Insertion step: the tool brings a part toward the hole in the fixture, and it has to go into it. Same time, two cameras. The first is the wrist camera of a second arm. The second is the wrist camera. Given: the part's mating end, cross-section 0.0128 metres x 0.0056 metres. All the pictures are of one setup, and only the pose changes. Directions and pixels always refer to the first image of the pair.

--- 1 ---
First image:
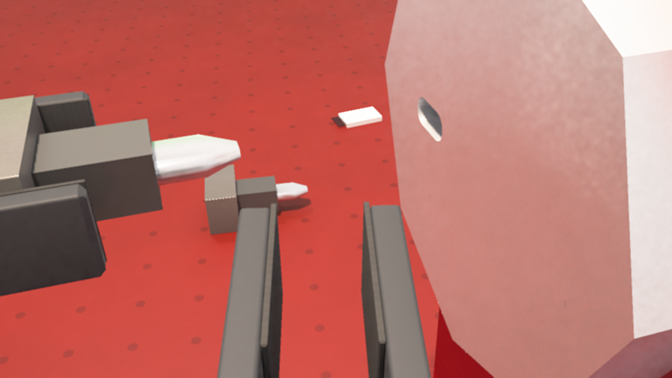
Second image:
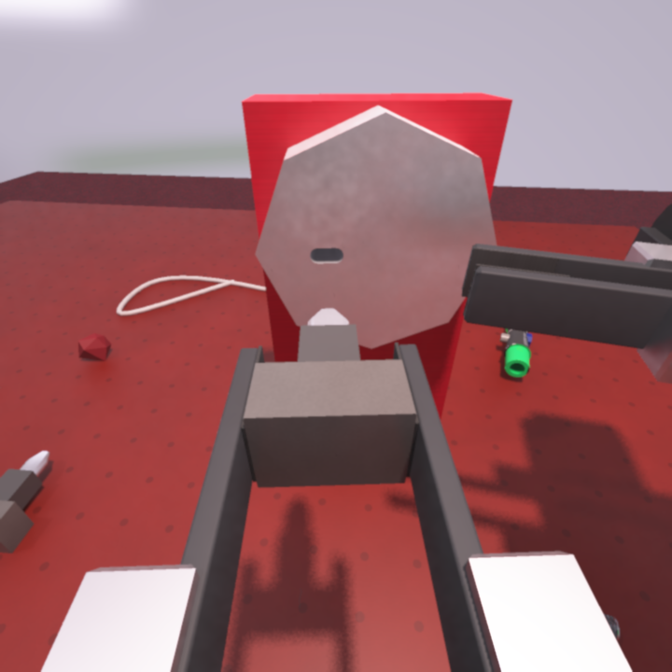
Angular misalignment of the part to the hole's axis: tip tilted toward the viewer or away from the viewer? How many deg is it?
0°
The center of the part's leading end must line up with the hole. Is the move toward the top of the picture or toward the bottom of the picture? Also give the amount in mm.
0 mm
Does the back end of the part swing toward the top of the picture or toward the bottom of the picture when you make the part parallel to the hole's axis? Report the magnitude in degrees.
0°
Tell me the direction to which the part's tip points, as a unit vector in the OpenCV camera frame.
[0.96, -0.17, 0.22]
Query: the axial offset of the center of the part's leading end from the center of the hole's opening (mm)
44 mm

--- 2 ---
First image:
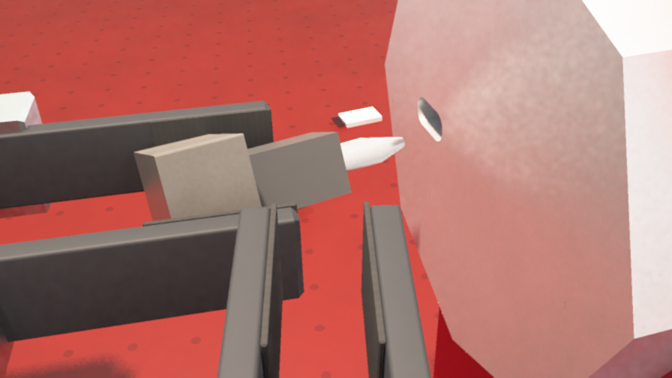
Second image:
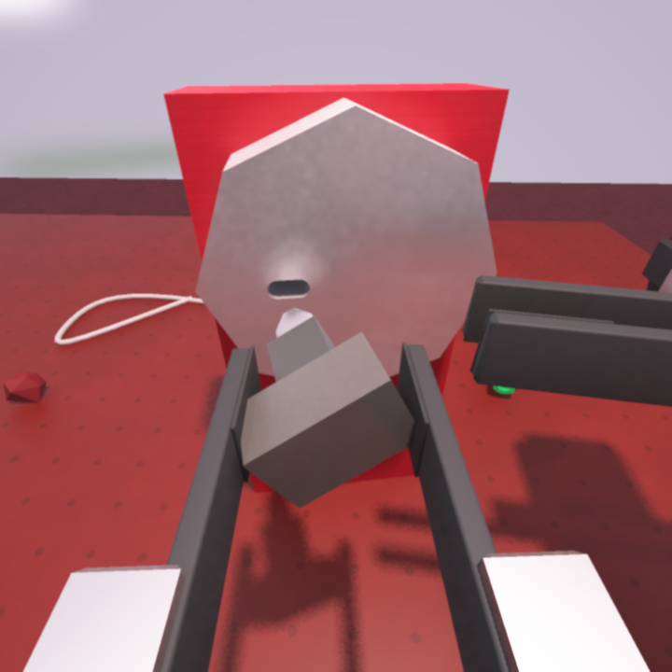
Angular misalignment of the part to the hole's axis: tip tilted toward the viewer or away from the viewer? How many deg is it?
away, 8°
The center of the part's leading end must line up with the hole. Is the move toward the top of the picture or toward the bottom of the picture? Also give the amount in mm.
up, 4 mm
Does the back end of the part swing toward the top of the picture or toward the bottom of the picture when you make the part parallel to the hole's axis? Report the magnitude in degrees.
up, 5°
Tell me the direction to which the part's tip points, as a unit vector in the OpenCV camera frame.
[0.90, -0.27, 0.36]
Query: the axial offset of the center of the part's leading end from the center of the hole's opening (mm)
7 mm
